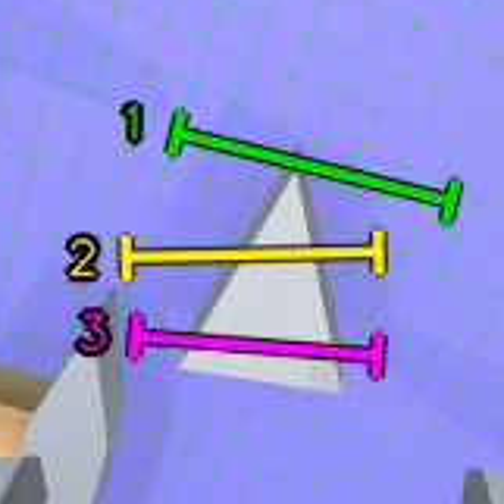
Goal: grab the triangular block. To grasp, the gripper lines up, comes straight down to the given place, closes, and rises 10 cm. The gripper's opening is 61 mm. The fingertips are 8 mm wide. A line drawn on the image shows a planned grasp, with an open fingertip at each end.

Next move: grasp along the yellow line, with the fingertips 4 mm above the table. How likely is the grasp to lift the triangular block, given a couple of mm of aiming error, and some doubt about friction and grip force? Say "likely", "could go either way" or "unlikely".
likely
